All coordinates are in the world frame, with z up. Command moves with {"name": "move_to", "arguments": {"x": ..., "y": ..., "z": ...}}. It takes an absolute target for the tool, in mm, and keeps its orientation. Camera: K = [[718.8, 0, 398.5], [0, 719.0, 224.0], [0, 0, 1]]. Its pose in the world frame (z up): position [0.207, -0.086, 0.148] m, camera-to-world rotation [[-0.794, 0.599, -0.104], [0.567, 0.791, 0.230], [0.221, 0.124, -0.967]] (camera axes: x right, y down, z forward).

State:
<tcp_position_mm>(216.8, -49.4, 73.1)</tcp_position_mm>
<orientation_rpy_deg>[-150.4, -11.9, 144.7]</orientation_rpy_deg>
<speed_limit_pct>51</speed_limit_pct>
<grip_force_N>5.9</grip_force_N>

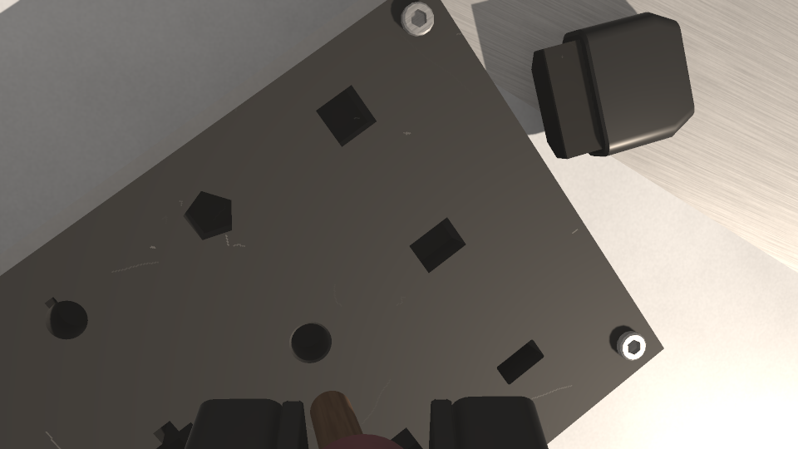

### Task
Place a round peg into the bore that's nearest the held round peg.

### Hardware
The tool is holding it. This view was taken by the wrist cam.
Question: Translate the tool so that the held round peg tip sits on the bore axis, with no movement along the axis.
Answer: {"name": "move_to", "arguments": {"x": 216.4, "y": -49.0, "z": 73.1}}
